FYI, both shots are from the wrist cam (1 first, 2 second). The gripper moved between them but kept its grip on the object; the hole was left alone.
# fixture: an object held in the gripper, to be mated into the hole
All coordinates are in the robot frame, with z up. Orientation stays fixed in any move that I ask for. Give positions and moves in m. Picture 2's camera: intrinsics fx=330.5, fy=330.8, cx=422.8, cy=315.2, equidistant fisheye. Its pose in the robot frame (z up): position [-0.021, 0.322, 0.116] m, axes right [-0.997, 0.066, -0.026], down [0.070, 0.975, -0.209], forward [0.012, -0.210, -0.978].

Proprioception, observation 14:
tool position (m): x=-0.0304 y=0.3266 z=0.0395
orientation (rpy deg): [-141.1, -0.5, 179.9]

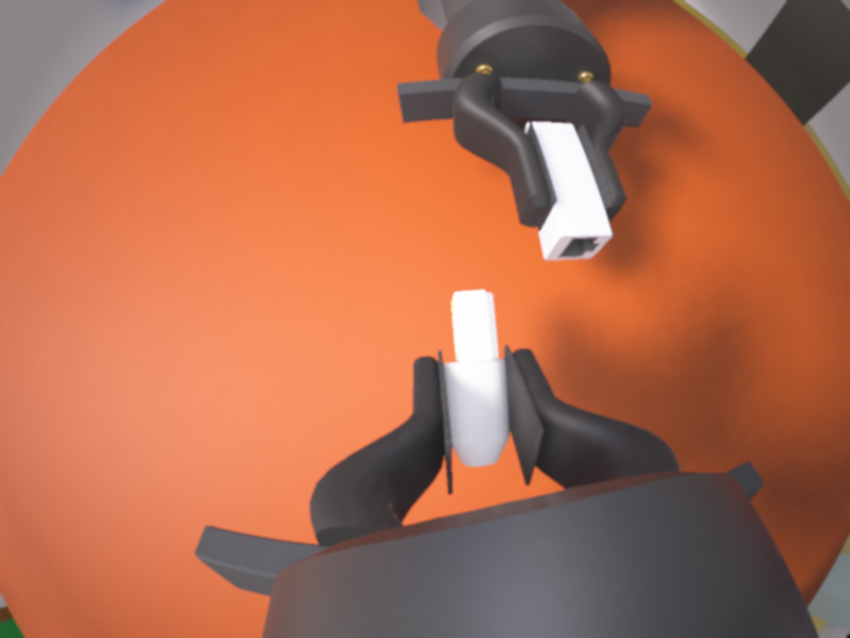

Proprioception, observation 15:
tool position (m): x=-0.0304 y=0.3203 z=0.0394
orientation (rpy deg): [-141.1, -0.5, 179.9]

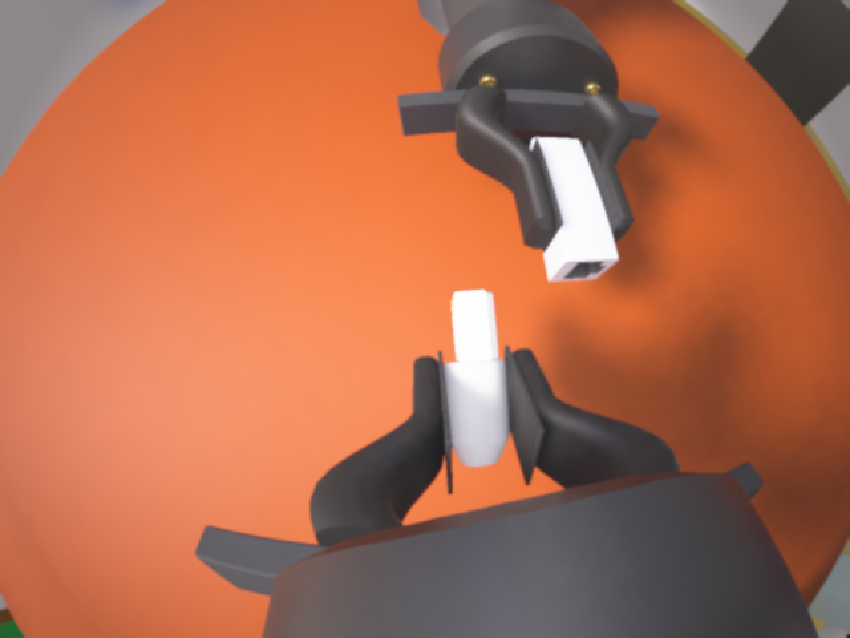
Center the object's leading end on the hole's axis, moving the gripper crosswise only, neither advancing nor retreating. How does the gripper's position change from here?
x=-0.0306 y=0.0000 z=0.0005

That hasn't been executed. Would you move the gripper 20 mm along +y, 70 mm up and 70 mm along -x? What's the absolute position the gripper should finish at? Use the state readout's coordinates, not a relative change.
x=-0.1004 y=0.3403 z=0.1094

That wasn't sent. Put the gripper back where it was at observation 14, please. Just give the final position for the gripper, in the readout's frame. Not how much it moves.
x=-0.0304 y=0.3266 z=0.0395
